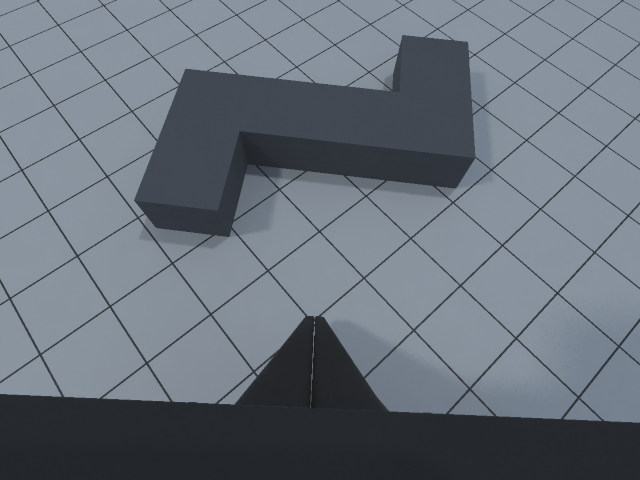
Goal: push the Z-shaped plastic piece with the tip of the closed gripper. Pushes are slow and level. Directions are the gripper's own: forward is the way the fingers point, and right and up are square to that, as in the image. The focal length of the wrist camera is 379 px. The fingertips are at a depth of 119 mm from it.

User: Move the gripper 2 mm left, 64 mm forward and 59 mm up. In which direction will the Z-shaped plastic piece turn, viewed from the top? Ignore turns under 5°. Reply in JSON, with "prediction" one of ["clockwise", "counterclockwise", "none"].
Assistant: {"prediction": "none"}
